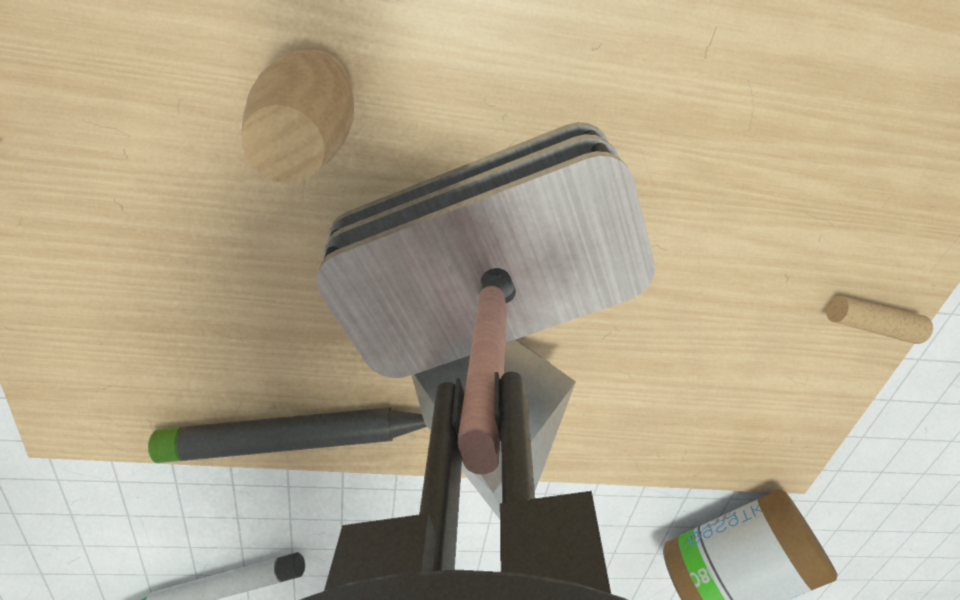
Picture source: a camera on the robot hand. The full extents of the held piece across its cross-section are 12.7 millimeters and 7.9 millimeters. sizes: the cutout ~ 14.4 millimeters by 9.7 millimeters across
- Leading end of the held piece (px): (493, 303)
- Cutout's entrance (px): (498, 286)
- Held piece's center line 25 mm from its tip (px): (489, 343)
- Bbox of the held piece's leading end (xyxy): [479, 285, 507, 320]
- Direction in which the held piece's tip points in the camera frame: [0.07, -0.45, 0.89]
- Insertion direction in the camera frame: [-0.08, -0.57, 0.82]
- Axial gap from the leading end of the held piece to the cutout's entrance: 2.7 mm
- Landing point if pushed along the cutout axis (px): (492, 298)
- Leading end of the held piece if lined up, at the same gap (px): (499, 291)

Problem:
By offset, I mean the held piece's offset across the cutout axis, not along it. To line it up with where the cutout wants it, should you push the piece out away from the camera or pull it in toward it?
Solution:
Pull in

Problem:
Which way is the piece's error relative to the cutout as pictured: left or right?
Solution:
Left

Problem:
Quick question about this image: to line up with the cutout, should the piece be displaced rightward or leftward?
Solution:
It should be displaced rightward.

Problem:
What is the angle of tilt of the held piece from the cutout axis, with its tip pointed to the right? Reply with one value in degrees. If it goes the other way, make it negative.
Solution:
6.7

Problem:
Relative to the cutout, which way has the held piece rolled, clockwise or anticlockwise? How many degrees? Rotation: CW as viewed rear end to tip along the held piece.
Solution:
Clockwise, 8.9°

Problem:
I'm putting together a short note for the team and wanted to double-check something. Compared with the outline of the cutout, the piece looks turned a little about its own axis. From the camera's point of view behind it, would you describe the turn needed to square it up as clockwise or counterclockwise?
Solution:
Counterclockwise

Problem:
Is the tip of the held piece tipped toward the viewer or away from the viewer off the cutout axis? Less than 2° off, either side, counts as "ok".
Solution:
Away

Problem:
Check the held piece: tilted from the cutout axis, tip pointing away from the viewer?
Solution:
Yes

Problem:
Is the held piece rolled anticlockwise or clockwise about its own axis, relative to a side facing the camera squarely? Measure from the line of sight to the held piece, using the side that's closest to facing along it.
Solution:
Anticlockwise
